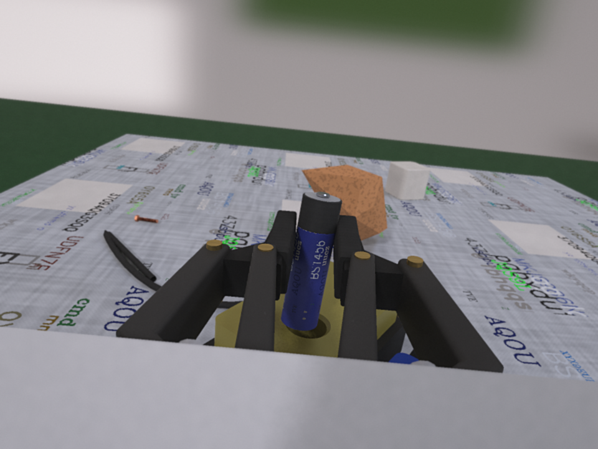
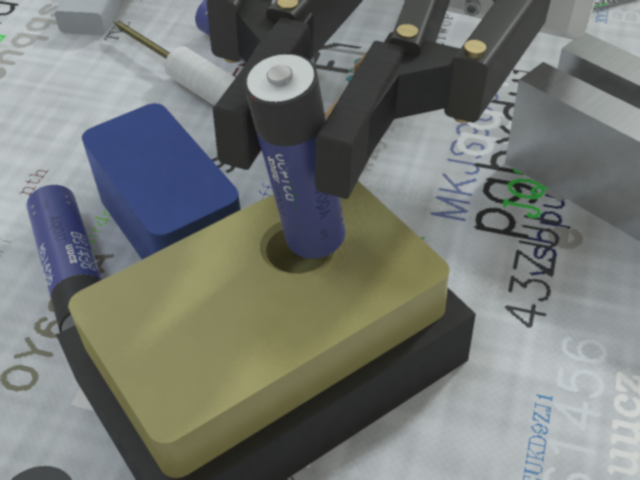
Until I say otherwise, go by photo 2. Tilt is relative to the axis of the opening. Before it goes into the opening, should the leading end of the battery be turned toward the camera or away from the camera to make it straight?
toward
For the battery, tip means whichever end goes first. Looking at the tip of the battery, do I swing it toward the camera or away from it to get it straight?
Toward
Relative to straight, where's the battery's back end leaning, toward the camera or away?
It's leaning toward the camera.
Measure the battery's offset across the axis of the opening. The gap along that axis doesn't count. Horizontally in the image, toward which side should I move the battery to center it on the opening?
The left.
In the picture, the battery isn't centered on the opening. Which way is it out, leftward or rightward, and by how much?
Rightward, 4.5 mm
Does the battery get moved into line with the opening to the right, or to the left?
left
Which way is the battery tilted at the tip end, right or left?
Right
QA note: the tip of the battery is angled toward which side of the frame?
Right
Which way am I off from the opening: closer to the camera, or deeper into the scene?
Deeper into the scene.
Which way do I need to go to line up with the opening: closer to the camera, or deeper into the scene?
Closer to the camera.
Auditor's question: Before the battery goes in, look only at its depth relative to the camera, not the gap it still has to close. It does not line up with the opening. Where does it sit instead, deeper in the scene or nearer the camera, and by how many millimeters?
Deeper in the scene, 0.7 mm
